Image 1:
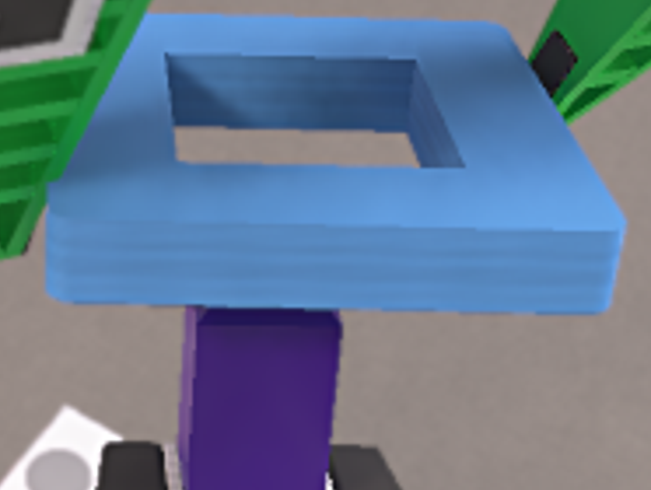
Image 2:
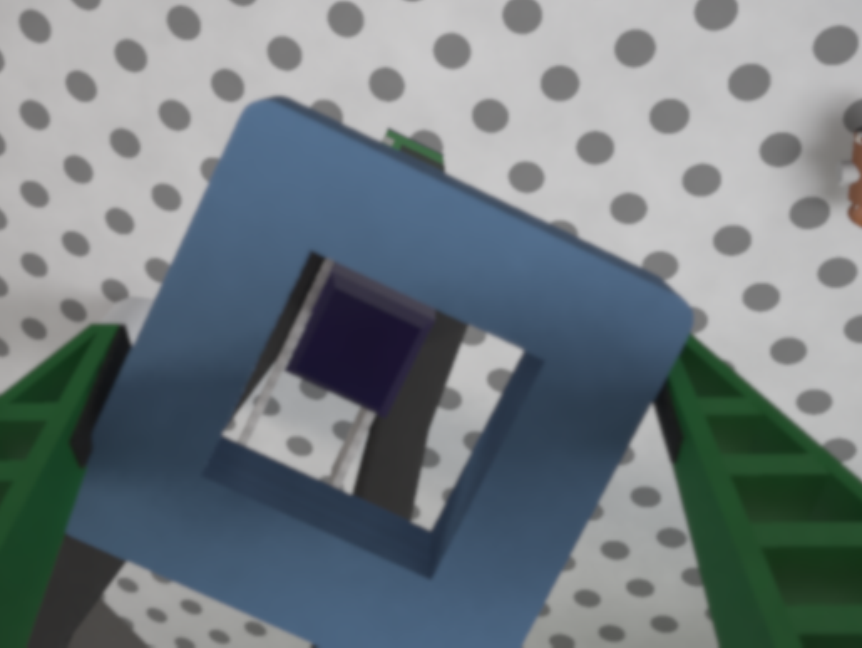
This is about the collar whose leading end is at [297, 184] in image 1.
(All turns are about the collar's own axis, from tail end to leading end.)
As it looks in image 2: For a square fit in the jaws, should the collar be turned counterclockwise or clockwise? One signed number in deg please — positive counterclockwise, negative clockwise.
26

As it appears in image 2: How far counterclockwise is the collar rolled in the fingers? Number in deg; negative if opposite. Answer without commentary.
-26
